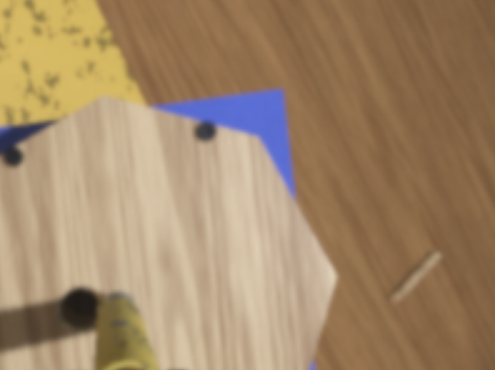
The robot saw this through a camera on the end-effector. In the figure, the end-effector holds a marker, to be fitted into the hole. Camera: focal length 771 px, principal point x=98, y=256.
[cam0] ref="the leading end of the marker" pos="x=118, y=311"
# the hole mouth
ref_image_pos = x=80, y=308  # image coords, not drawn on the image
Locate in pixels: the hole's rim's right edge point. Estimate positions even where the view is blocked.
x=100, y=308
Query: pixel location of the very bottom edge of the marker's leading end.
x=118, y=328
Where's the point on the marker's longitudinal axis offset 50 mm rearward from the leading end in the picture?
x=121, y=336
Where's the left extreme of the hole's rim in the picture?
x=59, y=308
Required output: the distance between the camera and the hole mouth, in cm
26.7 cm
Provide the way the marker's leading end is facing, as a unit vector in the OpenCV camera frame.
[0.01, -0.06, 1.00]
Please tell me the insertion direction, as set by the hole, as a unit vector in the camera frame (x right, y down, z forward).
[0.03, -0.06, 1.00]
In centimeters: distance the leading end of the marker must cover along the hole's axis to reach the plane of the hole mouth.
Unclear from nearly end-on: about 0 to 1.6 cm. A side view would help.
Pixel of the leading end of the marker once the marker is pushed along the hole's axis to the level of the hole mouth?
x=118, y=307
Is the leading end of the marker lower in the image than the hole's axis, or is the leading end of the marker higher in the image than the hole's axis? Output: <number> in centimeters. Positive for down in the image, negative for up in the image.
-0.1
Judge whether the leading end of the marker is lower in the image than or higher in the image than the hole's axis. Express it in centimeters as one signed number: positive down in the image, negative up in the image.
-0.1
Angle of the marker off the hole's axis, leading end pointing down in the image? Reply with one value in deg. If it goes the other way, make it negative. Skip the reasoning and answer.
0
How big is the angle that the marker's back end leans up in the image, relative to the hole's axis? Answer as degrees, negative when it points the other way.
0
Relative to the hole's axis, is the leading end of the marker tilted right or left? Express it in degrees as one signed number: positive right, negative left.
-1
